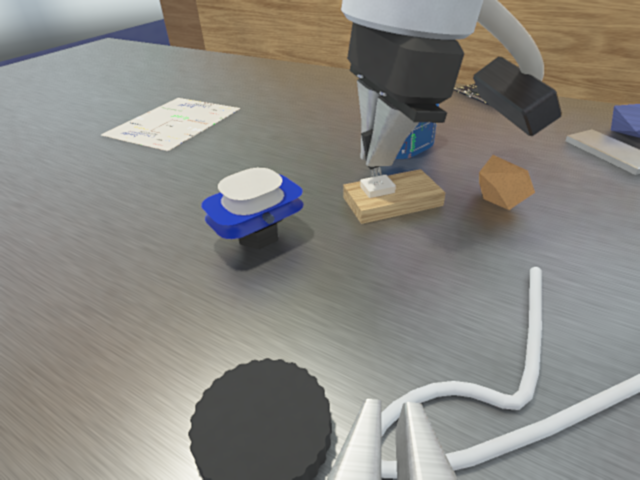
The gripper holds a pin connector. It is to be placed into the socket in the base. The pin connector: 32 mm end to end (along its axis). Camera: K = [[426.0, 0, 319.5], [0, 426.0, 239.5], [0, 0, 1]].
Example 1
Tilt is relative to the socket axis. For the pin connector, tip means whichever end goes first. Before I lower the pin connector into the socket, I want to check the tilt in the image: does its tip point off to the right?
Yes
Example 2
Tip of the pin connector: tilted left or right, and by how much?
Right by 10°
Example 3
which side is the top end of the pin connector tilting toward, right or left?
left
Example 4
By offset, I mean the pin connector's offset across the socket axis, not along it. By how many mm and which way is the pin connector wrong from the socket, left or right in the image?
1 mm left
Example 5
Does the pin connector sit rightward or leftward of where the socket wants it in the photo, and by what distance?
Leftward, 1 mm
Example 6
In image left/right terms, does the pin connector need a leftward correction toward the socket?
No
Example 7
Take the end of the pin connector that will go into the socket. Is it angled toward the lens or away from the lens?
Away from the lens
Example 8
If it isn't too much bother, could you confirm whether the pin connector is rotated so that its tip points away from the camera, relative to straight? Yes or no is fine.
Yes
